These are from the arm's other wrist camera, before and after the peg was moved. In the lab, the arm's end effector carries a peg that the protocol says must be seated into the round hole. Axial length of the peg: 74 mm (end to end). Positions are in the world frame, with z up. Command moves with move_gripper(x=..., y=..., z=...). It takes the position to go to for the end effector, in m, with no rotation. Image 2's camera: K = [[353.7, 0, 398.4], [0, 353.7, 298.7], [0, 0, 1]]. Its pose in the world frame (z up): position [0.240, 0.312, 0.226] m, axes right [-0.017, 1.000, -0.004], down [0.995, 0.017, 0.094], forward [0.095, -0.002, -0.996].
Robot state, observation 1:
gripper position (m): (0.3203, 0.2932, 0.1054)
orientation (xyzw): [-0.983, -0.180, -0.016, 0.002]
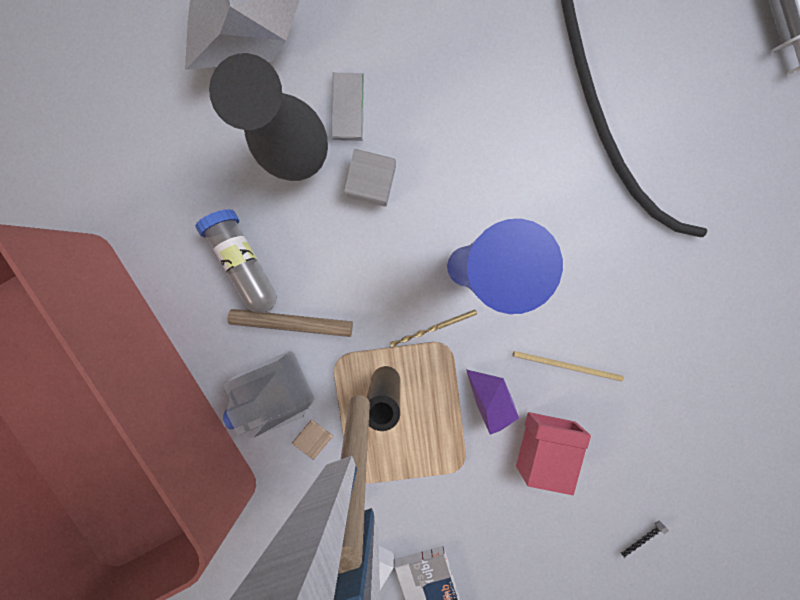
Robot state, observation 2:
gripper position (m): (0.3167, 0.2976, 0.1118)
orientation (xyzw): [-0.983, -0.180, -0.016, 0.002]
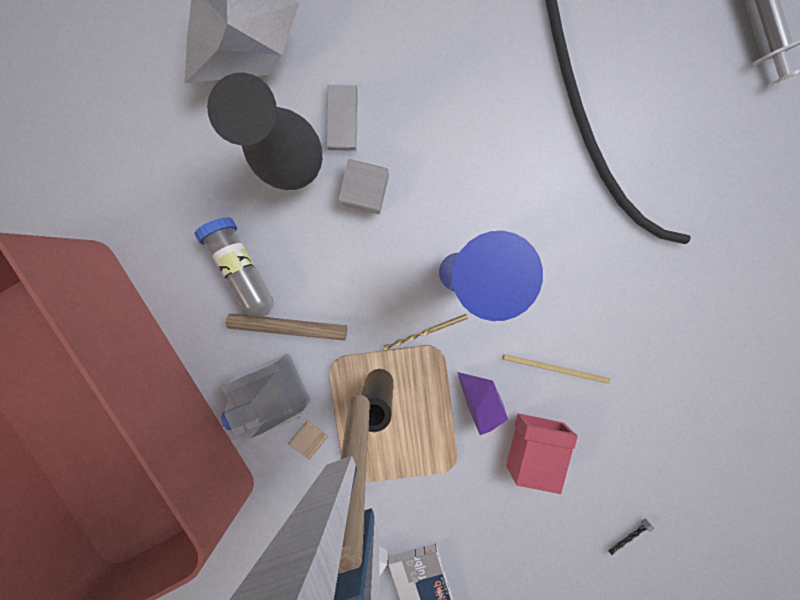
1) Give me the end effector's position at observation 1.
(0.3203, 0.2932, 0.1054)
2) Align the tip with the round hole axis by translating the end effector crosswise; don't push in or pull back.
move_gripper(x=0.3267, y=0.3038, z=0.1118)
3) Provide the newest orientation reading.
[-0.983, -0.180, -0.016, 0.002]
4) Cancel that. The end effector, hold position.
move_gripper(x=0.3167, y=0.2976, z=0.1118)
